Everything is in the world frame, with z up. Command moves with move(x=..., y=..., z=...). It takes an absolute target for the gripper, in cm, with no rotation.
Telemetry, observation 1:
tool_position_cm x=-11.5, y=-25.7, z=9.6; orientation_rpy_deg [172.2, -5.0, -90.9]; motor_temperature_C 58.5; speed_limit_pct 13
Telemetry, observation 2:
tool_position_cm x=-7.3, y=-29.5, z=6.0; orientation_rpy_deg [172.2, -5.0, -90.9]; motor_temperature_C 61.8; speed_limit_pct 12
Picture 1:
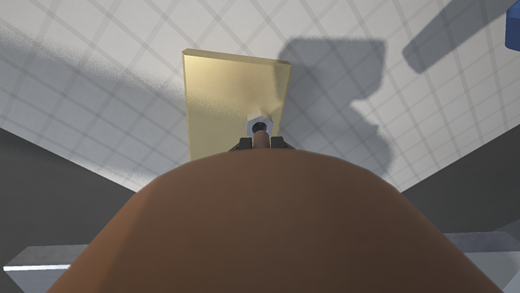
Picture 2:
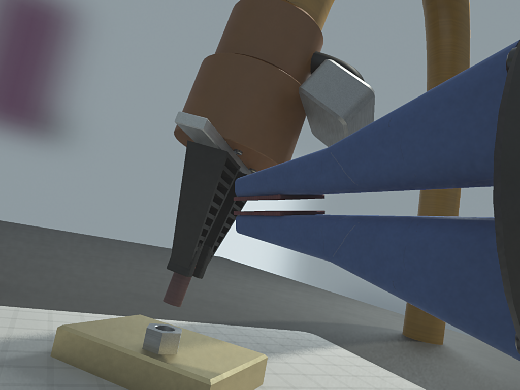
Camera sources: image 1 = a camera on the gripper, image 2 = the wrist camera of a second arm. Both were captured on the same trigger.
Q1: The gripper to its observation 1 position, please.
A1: move(x=-11.5, y=-25.7, z=9.6)
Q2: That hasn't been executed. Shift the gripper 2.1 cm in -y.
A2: move(x=-7.3, y=-31.6, z=6.0)
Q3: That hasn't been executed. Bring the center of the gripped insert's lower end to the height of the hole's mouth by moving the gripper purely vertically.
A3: move(x=-7.3, y=-29.5, z=4.6)
